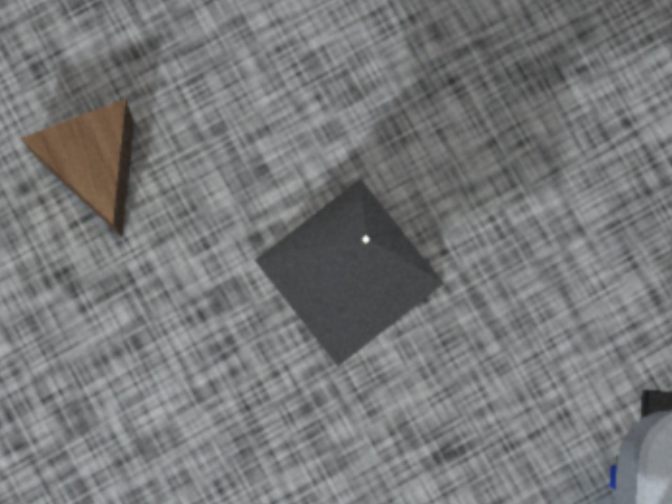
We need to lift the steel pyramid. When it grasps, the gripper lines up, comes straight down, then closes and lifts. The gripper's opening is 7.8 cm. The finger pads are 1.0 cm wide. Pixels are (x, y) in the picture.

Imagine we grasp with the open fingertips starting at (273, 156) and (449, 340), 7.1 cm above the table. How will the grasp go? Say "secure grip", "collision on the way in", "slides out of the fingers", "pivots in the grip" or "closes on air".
secure grip
